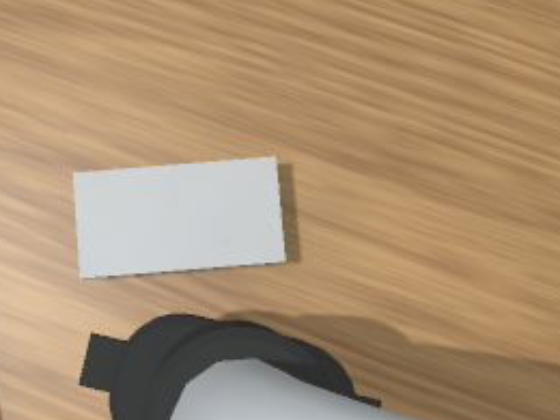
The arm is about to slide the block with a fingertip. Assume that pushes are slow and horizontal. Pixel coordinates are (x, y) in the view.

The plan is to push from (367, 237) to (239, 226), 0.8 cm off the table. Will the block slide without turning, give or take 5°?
Yes
